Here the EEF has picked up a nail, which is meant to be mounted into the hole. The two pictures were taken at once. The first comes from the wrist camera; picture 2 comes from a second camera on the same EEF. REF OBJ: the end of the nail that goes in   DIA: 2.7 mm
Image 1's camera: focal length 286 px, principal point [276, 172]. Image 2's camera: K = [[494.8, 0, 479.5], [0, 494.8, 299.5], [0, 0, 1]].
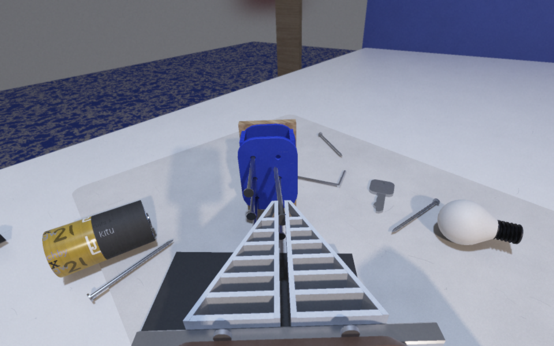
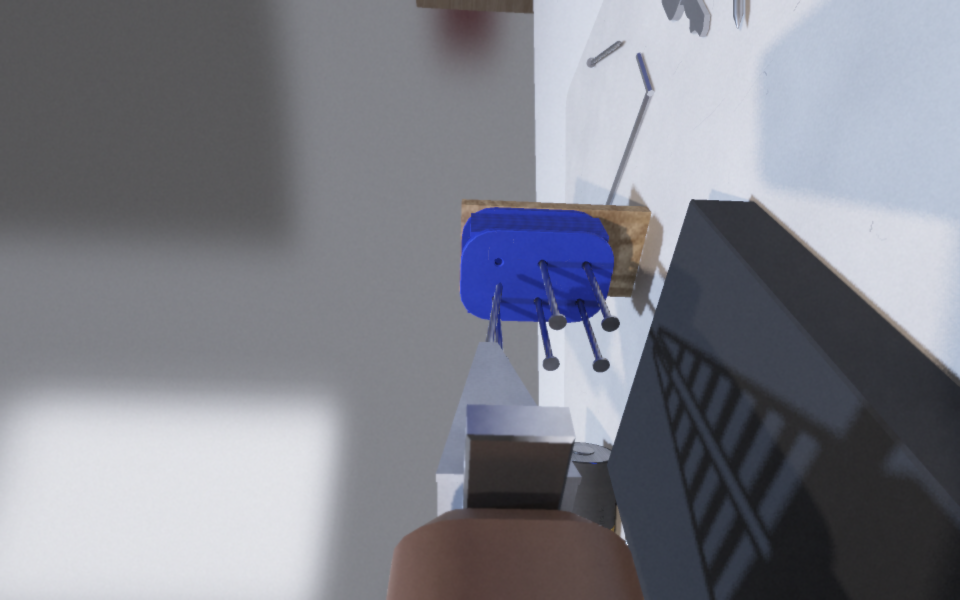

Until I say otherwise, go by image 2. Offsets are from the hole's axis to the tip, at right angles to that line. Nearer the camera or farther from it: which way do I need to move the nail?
Nearer the camera.

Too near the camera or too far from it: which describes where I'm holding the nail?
Too far from it.

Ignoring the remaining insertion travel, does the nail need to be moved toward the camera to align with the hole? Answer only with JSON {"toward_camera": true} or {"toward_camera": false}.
{"toward_camera": true}

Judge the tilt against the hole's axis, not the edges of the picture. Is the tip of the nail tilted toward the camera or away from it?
away

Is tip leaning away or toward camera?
away

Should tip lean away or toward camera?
toward

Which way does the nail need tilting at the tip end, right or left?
Left
